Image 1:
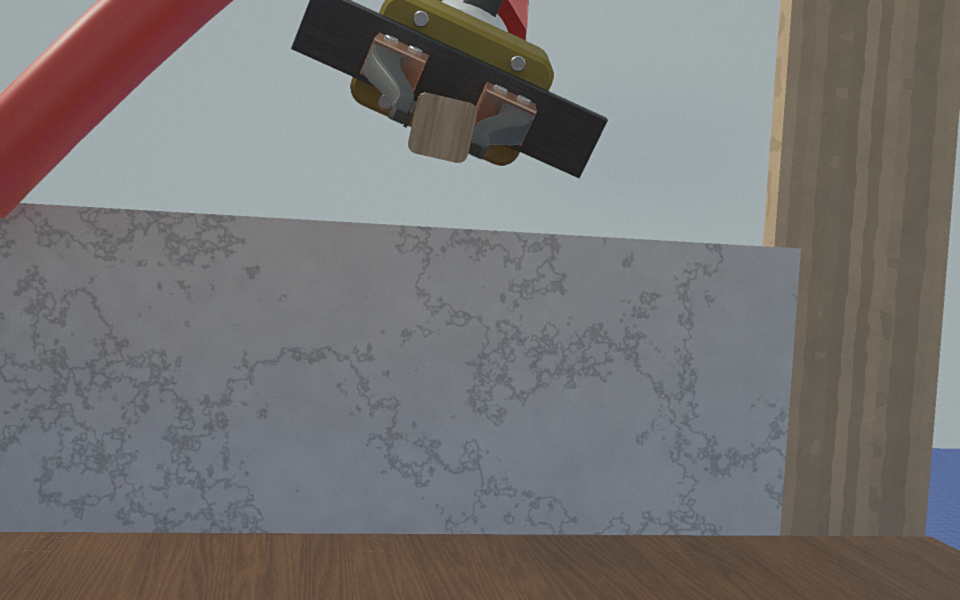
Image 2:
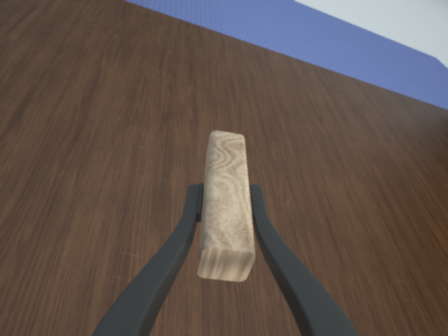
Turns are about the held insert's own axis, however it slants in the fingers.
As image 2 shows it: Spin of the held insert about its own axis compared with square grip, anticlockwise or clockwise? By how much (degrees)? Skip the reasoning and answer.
clockwise, 11 degrees
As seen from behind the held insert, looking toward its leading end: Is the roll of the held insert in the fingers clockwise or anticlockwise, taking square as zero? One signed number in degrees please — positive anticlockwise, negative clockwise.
-11
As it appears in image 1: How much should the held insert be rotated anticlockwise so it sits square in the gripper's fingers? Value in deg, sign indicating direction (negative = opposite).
-11
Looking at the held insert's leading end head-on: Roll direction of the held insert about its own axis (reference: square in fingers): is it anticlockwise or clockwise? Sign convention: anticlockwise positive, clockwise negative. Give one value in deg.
11
